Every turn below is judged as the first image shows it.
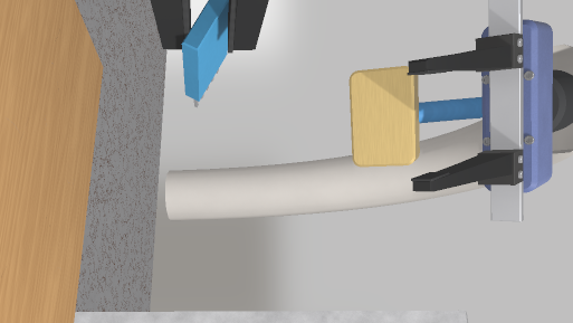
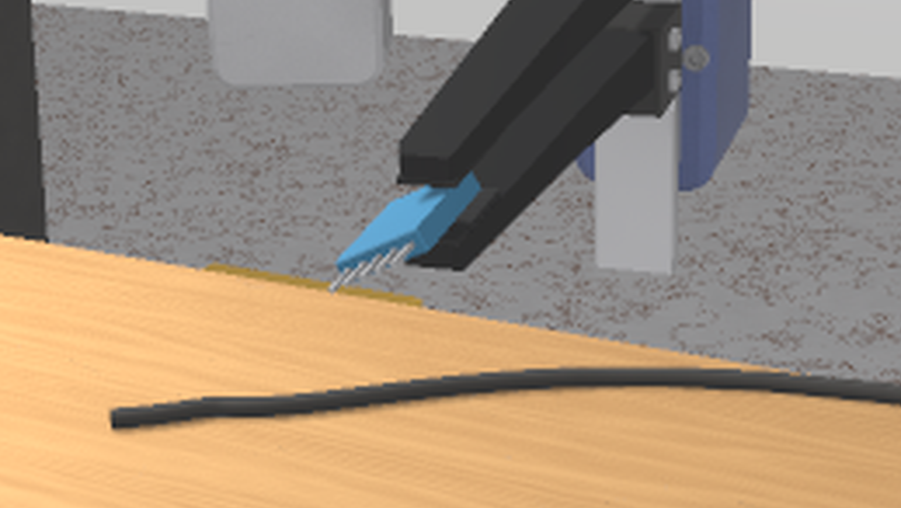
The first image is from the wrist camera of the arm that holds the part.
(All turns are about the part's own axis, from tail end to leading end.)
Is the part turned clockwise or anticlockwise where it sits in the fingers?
Clockwise
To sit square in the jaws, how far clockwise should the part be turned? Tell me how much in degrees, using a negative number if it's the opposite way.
-28
